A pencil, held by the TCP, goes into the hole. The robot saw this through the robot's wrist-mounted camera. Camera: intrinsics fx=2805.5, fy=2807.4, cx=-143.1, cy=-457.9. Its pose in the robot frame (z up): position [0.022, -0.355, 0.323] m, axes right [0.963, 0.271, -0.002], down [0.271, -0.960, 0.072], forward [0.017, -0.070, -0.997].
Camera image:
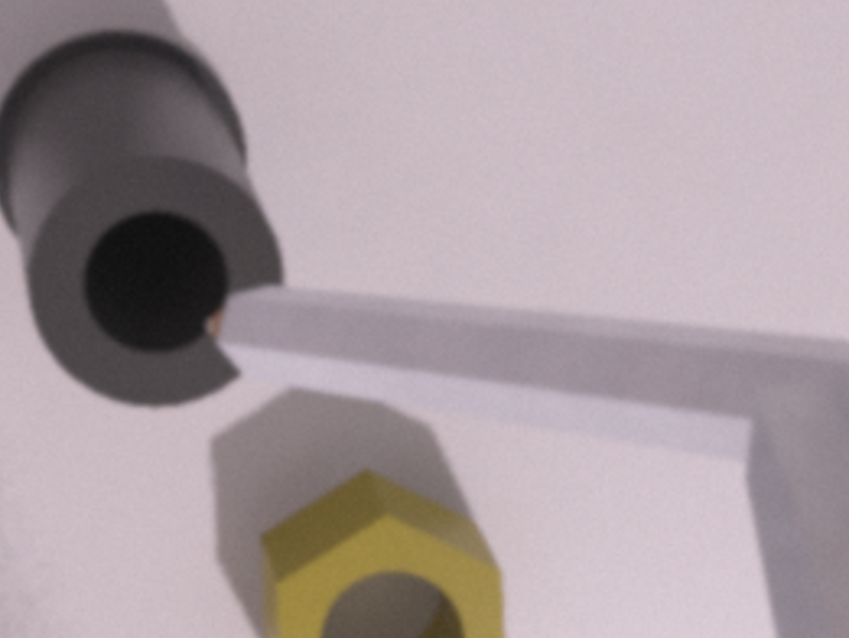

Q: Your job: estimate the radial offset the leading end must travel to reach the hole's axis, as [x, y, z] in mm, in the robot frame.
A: [-3.5, -1.6, 0.0]

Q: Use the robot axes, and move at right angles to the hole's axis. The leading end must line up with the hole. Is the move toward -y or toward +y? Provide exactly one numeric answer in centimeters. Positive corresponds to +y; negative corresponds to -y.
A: -0.2

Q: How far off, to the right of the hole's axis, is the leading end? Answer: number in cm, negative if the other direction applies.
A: 0.4

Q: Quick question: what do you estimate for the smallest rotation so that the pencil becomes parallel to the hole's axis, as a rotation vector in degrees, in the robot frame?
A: [20, -12, 0]

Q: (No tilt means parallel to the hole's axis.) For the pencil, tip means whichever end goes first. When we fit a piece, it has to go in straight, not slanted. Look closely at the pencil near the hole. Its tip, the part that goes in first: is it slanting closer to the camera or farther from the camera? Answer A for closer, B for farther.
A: B

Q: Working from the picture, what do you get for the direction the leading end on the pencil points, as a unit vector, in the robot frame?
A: [-0.20, -0.34, -0.92]

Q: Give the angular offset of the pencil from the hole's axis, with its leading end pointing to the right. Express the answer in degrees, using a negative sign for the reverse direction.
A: -21

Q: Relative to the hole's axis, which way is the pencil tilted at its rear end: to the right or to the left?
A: right
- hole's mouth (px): (156, 282)
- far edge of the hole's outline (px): (178, 350)
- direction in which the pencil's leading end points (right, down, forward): [-0.29, 0.21, 0.94]
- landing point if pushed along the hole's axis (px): (193, 276)
